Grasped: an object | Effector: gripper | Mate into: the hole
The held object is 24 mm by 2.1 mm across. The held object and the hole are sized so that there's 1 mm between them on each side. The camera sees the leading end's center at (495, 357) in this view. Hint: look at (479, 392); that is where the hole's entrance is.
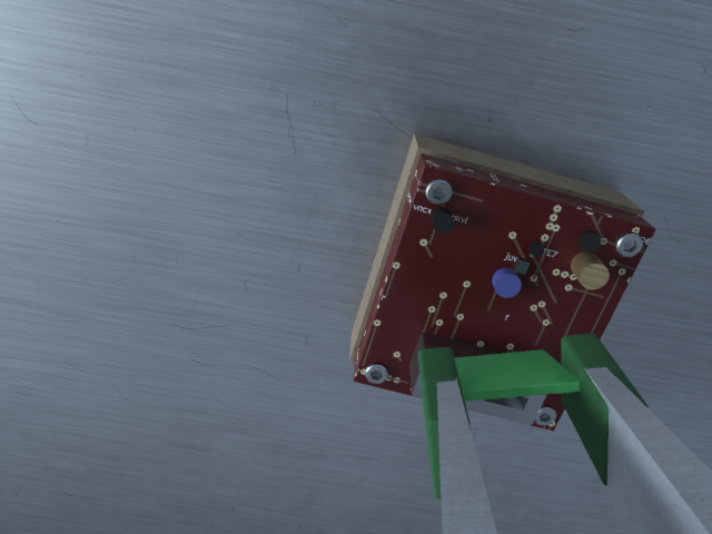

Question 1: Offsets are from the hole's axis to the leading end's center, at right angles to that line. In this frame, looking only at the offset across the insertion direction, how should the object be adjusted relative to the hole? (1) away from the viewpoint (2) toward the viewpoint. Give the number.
1
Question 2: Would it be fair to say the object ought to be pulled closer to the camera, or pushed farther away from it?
pushed
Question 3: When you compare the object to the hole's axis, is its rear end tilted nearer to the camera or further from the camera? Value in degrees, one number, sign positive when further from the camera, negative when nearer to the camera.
-20
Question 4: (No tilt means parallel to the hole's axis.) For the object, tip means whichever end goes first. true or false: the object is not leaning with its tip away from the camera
false
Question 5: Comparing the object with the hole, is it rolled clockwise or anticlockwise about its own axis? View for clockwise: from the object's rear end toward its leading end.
anticlockwise
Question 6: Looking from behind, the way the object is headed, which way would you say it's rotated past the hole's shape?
Counterclockwise.
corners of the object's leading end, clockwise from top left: (448, 358), (542, 349), (543, 357), (448, 366)
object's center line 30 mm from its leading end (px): (518, 389)
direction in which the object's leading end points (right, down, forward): [0.07, -0.07, 1.00]
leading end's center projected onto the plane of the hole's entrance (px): (495, 356)
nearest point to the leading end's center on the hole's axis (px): (480, 394)
